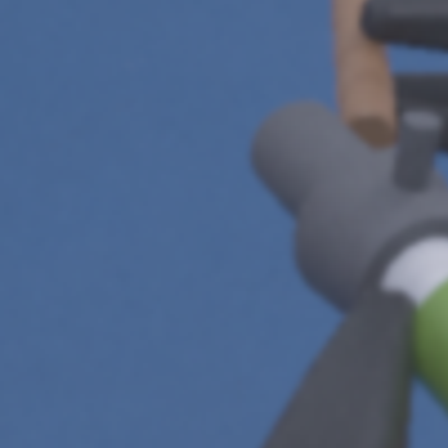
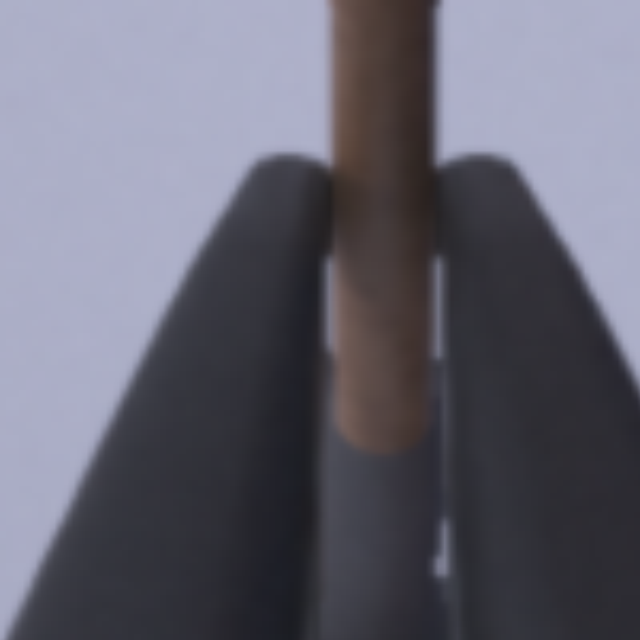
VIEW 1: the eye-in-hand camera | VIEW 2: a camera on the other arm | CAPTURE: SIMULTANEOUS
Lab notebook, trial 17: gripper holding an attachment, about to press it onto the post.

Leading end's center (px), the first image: (295, 145)
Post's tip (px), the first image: (368, 137)
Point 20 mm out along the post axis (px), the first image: (375, 216)
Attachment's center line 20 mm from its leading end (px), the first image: (364, 218)
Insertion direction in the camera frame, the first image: [-0.13, -0.44, 0.89]
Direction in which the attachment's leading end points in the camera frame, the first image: [-0.50, -0.39, 0.77]
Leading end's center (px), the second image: (381, 373)
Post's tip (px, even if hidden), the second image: (384, 419)
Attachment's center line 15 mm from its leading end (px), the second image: (367, 536)
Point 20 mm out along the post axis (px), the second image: (384, 579)
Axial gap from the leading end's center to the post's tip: 5.4 mm
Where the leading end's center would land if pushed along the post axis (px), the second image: (381, 327)
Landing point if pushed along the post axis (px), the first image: (295, 125)

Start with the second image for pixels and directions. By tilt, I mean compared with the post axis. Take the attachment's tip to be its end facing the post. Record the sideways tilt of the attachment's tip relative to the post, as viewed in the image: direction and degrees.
Right, 5°

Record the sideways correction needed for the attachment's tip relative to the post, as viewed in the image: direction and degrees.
Left, 5°

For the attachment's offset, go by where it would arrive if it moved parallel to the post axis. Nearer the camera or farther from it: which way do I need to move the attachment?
Nearer the camera.

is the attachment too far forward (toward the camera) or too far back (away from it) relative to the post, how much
too far back, 9.4 mm

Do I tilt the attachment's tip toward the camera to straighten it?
Yes.

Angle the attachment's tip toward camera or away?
toward
